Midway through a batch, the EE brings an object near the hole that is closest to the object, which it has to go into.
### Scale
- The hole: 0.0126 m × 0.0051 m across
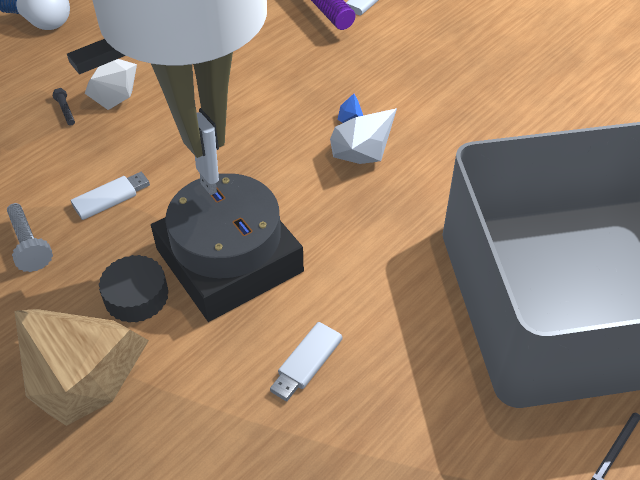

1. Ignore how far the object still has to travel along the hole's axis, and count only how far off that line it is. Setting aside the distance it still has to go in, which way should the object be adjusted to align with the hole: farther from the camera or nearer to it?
Farther
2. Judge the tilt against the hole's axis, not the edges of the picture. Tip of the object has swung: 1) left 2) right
1
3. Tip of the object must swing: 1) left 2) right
2
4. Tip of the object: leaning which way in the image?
Left
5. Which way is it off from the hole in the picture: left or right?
Left
